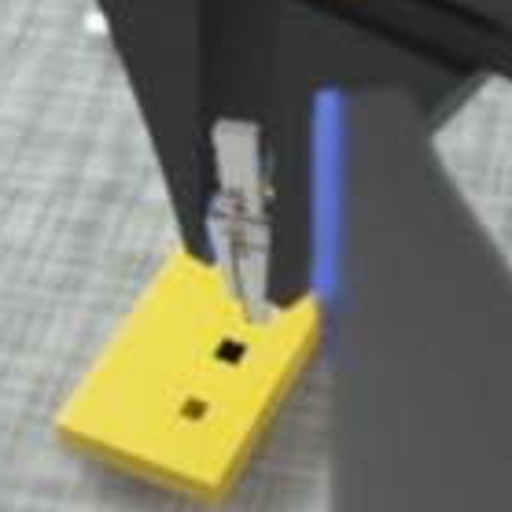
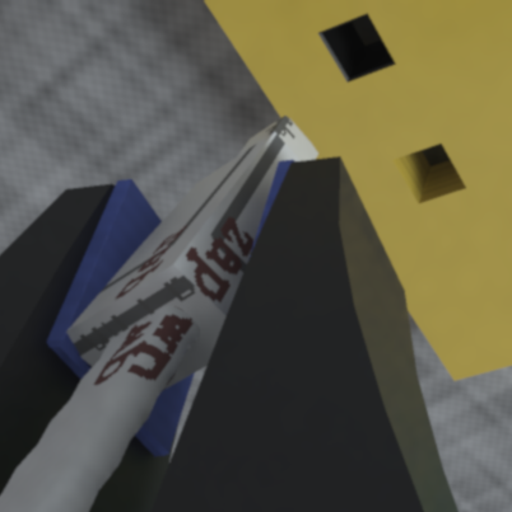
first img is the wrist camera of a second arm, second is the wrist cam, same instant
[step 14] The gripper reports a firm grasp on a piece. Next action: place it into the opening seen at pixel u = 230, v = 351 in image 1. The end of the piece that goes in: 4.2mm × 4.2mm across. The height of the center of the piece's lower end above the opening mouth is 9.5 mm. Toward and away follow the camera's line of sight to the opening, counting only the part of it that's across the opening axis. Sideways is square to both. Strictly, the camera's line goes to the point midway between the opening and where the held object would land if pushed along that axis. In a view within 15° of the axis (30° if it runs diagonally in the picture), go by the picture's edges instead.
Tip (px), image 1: (260, 320)
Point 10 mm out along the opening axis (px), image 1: (227, 316)
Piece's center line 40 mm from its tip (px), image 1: (240, 163)
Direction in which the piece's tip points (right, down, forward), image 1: [0.06, 0.56, 0.82]
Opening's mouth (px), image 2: (357, 48)
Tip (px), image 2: (290, 137)
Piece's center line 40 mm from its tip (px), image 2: (78, 450)
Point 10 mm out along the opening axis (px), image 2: (330, 100)
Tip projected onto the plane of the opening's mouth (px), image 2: (317, 87)
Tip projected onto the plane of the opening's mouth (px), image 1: (263, 353)
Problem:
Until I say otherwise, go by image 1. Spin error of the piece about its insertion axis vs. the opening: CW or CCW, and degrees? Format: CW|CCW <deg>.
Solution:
CCW 11
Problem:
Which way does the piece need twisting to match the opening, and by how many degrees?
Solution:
Clockwise, 11°
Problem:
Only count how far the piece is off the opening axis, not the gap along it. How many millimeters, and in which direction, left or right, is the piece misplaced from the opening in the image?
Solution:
5.9 mm, right
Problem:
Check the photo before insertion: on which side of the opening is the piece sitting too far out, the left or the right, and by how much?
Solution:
The right, 5.9 mm
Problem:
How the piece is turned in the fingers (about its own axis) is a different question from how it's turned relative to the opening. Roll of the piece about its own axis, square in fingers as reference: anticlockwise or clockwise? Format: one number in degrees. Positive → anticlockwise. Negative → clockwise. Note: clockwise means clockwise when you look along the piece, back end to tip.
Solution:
24
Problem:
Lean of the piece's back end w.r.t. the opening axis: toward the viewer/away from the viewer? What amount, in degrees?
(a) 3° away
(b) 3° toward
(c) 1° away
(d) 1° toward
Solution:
b
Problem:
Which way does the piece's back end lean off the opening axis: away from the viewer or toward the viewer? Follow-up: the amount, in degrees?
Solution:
Toward, 3°
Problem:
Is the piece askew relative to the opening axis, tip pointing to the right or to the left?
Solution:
Right
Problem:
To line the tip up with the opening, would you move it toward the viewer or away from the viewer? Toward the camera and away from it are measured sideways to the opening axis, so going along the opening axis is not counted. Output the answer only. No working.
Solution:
Away
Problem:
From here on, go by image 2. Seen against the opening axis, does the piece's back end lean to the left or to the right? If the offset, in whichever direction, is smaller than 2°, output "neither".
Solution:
Left
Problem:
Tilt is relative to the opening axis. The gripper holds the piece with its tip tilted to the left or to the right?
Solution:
The tip is tilted to the right.
